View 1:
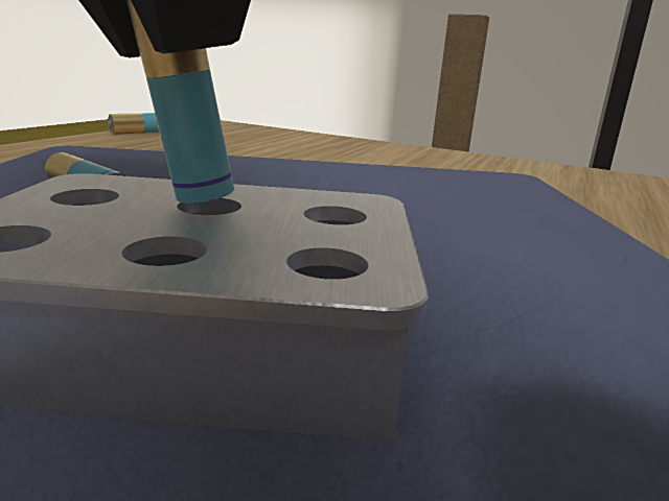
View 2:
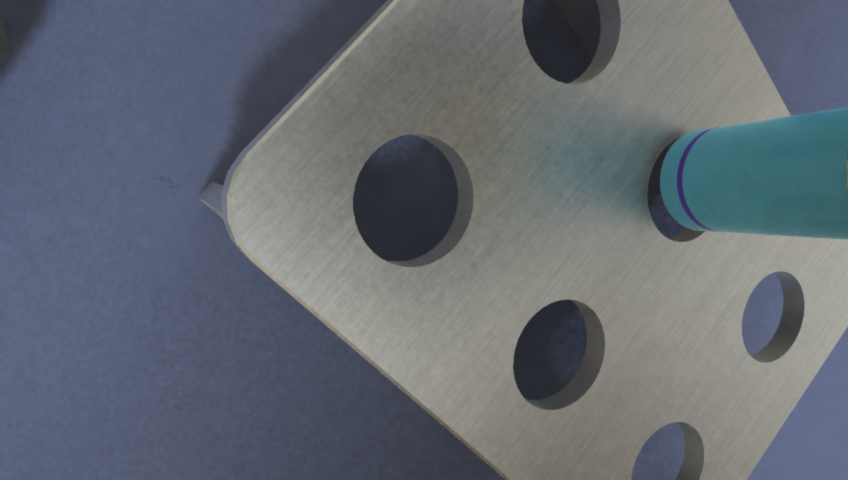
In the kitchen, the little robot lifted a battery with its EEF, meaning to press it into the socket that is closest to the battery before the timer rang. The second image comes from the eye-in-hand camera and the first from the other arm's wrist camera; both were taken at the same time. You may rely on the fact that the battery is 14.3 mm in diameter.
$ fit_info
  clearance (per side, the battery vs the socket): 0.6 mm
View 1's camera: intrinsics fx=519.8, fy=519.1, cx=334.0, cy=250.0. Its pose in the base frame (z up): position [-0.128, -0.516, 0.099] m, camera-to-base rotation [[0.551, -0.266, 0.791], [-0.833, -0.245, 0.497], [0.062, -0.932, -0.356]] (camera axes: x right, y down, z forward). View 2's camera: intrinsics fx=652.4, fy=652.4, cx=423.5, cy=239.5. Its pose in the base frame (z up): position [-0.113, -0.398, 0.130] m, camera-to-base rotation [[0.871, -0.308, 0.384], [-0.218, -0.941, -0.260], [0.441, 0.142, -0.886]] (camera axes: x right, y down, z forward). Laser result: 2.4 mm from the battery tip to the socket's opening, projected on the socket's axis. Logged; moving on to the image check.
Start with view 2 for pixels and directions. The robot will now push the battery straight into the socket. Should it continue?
Not yet. Swing the battery's rear end 5 degrees toward the bottom of the picture and 9 degrees away from the viewer, pivoting on its tip. Shift the battery 1.4 mm toward the bottom of the picture. Then guide it straight in.
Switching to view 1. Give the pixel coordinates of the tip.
(205, 195)
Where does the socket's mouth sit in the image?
(209, 205)
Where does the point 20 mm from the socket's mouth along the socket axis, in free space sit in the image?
(207, 123)
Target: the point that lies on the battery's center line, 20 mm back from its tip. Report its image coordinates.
(187, 112)
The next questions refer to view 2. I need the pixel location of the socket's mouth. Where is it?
(687, 189)
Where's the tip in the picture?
(700, 180)
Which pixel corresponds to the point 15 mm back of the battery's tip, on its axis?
(787, 176)
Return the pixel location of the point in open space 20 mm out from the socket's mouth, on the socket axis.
(821, 201)
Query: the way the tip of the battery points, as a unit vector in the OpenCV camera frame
[-0.29, -0.06, 0.95]
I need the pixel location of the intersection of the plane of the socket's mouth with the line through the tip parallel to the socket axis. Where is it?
(687, 179)
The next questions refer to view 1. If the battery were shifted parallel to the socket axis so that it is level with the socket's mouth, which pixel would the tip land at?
(206, 204)
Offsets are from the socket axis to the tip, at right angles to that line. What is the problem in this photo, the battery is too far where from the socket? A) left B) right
A
